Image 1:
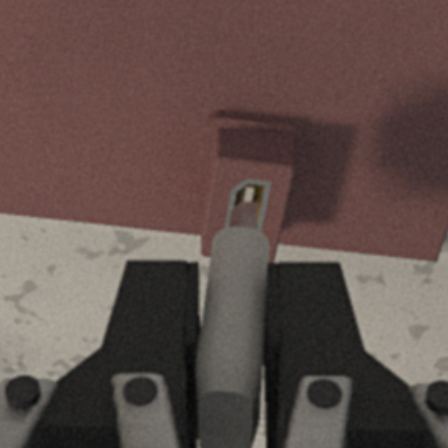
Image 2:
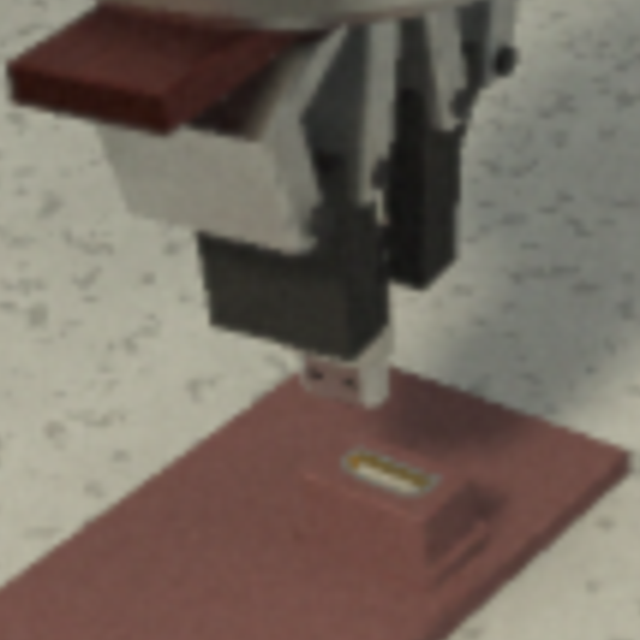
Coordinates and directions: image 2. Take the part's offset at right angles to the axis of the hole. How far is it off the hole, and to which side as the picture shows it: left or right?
6.1 mm to the left
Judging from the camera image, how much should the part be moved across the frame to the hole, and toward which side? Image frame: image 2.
6.1 mm toward the right
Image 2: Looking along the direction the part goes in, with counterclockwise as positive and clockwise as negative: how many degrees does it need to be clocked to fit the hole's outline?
-8°
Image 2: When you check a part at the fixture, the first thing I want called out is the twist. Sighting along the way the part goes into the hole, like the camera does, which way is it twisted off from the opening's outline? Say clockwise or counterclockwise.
counterclockwise
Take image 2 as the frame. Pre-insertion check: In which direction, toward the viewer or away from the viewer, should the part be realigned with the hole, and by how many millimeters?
Toward the viewer, 3.0 mm
